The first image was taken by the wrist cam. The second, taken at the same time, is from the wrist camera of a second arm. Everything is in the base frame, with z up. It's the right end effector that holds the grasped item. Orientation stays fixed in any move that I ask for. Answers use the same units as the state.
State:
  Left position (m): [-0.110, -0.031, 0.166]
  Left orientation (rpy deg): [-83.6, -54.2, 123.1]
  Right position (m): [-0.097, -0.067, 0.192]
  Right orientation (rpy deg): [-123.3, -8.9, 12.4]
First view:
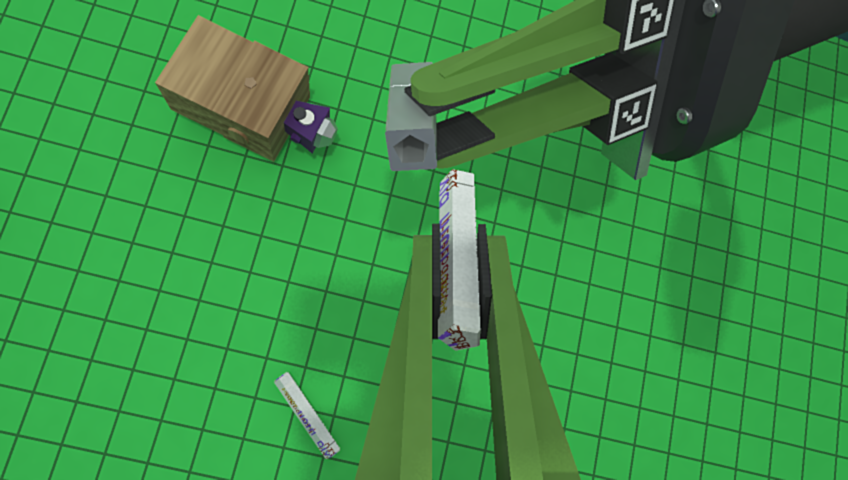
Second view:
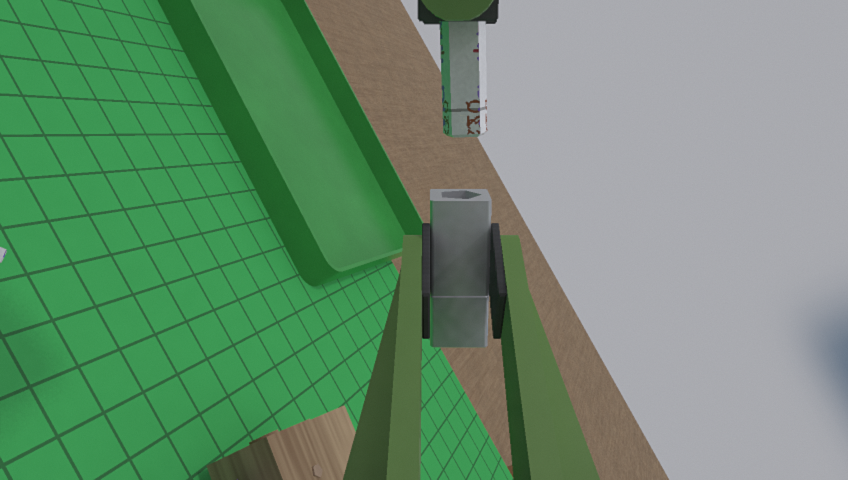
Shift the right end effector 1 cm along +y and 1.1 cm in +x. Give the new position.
[-0.086, -0.057, 0.192]
